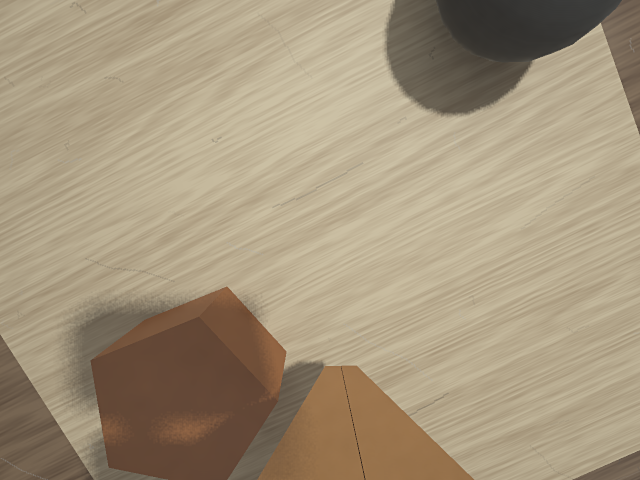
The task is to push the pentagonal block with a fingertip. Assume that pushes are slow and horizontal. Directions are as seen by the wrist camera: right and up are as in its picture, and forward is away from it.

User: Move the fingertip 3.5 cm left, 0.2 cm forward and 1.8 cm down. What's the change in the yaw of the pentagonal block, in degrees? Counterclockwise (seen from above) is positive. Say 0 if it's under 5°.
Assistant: -15

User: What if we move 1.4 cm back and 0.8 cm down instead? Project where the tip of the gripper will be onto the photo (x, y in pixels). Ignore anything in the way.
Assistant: (342, 421)

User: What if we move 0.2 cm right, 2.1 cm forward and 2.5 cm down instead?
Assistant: (342, 420)

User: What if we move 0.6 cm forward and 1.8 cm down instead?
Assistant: (339, 419)

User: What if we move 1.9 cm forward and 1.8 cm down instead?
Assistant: (338, 406)

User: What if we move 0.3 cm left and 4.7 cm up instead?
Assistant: (332, 257)

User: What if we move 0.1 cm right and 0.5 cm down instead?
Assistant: (343, 395)

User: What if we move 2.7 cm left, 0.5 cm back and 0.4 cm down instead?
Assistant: (267, 396)
